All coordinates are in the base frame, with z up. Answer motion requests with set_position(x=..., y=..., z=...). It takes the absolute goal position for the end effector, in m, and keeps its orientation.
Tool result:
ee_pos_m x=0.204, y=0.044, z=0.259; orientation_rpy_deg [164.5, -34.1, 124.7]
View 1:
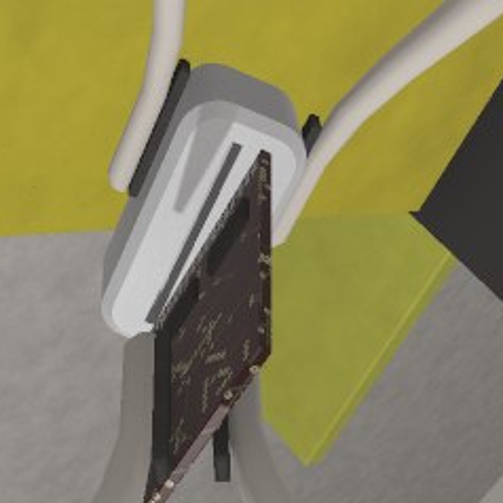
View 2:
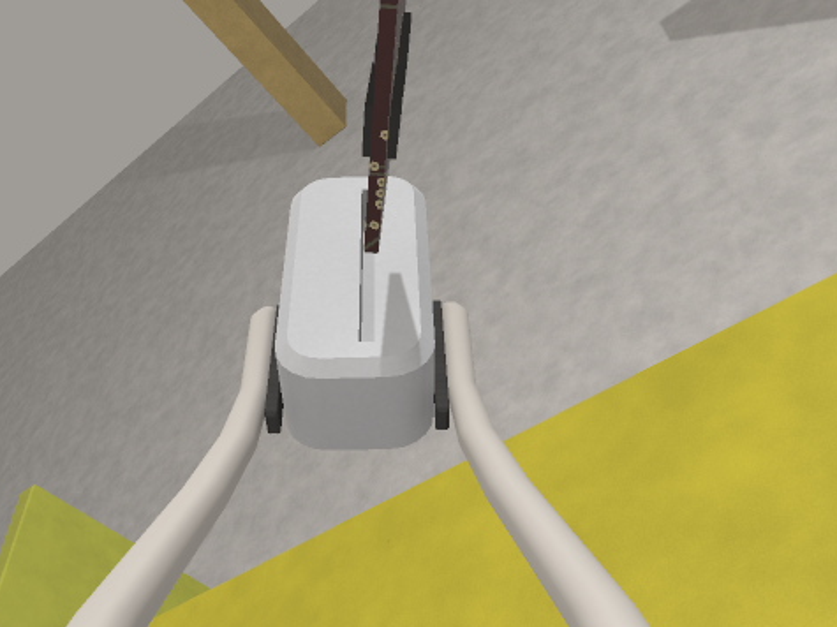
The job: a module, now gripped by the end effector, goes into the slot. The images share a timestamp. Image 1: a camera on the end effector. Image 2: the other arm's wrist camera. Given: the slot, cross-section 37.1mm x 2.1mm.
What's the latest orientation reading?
[164.5, -34.1, 124.7]
